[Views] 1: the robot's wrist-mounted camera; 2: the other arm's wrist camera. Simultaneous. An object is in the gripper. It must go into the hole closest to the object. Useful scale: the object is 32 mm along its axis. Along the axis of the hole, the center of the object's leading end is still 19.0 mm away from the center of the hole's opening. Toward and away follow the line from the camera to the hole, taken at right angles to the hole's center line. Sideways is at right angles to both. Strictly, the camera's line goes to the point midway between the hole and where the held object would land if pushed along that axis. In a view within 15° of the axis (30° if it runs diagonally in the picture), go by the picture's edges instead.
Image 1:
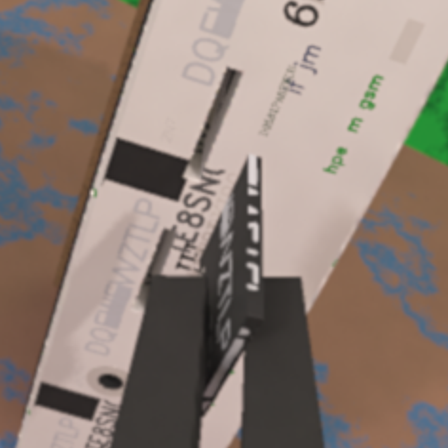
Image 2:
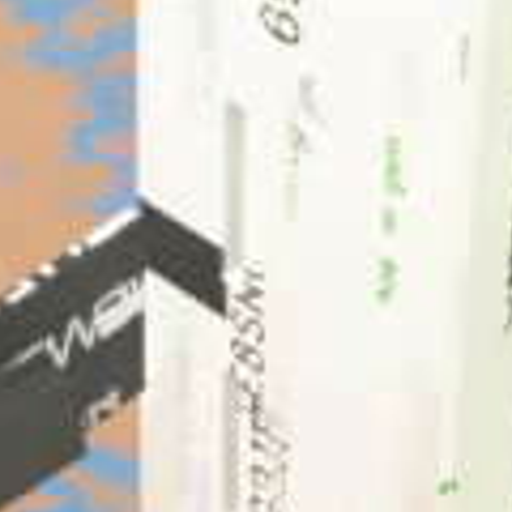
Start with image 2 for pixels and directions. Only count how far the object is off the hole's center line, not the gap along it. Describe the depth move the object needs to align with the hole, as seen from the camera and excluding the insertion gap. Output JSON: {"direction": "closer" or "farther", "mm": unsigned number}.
{"direction": "farther", "mm": 2.3}

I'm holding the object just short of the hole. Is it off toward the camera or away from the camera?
It's off toward the camera.

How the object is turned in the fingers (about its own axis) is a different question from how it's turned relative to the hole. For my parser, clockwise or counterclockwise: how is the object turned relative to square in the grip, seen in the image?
clockwise

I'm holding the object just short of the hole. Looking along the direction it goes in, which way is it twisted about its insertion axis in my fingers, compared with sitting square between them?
Clockwise

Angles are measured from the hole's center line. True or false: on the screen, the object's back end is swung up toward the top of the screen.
False

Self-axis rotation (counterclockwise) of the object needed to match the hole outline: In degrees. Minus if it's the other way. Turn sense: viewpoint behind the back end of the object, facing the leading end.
1

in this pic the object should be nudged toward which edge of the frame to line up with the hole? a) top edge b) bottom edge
a

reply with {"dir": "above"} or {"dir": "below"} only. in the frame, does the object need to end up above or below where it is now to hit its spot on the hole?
{"dir": "above"}
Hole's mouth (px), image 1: (212, 126)
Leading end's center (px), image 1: (229, 209)
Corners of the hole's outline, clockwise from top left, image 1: (226, 67), (243, 72), (198, 181), (183, 176)
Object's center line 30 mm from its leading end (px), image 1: (224, 359)
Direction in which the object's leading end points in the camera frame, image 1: [-0.02, -0.51, 0.86]
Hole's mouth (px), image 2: (233, 195)
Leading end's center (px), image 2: (139, 299)
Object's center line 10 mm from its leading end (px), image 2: (72, 347)
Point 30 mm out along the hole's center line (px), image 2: (31, 318)
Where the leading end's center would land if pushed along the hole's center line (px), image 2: (263, 222)
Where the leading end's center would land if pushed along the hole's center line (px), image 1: (235, 140)
